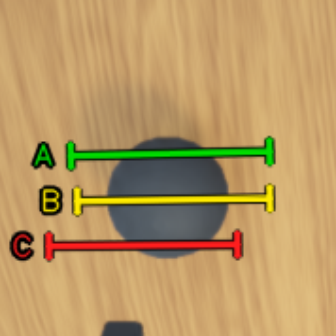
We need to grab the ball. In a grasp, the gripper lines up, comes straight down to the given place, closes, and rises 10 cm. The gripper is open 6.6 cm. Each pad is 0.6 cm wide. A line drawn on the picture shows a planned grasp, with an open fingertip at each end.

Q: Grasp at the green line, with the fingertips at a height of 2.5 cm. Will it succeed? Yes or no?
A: No
